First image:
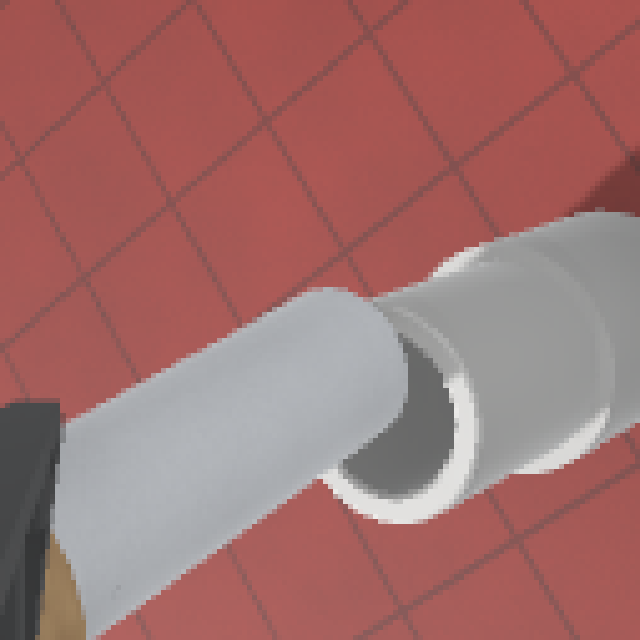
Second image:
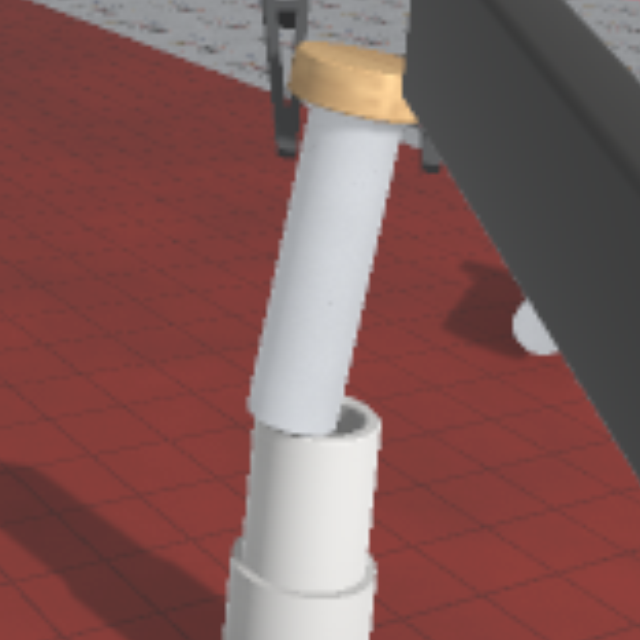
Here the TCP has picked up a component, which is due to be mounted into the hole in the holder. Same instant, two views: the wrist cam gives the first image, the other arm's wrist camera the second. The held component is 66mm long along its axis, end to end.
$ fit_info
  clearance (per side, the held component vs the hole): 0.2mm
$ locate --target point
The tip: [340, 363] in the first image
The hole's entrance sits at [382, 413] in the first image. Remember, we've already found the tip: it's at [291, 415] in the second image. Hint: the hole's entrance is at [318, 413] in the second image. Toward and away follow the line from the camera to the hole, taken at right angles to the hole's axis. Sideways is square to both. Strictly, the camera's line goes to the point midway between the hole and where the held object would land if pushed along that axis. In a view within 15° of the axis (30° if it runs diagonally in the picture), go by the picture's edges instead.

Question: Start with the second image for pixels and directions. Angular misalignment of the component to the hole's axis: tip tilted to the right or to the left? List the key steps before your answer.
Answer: Tip at [291, 415]
50 mm back along its center line: [349, 149]
If it were straight, that would be at [317, 146]
The difference has a component of 31.8 px to the right
At about 5.72 px/mm, that's 31.8 / 5.72 = 5.6 mm
Its rear end leans asin(5.6 / 50) = 6° that way, so its tip points to the left
Answer: left
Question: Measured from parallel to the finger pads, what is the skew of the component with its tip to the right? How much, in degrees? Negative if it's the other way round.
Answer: -6
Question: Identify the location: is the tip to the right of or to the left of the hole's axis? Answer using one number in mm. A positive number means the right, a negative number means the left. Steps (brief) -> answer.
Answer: Tip at [291, 415], hole at [318, 413]
Gap along the axis ≈ 1.1 mm
Pushed straight in, it lands at [291, 420]
Its miss has a component of 26.1 px to the left
Scale that way ≈ 5.53 px/mm
Offset = 26.1 / 5.53 = 4.7 mm
Answer: -4.7
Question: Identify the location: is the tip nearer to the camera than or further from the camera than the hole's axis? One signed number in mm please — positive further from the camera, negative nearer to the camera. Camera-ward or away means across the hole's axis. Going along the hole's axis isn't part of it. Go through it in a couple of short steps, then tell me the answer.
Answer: The second image: tip at [291, 415], hole at [318, 413]
The first image: tip at [340, 363], hole at [382, 413]
Let g be the gap along the axis, d the offset away from the second image's camera, and s the offset to the right in the second image
s ≈ -4.7 mm
In the second image it looks -0.8 mm out along the axis: 0.92 g + 0.39 d = -0.8
In the first image it looks 1.9 mm out along the axis: 0.57 g - 0.71 d + 0.42 s = 1.9
Solving: g = 1.1 mm, d = -4.6 mm
Answer: -4.6
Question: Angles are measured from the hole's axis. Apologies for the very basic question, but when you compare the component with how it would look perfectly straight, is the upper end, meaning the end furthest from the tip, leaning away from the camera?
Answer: Yes
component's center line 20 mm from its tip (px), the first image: [235, 429]
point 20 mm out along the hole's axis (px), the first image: [274, 461]
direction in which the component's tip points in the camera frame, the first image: [0.56, -0.11, 0.82]
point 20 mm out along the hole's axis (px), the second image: [328, 309]
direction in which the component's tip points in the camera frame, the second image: [-0.19, 0.97, 0.15]
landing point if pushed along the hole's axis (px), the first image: [346, 361]
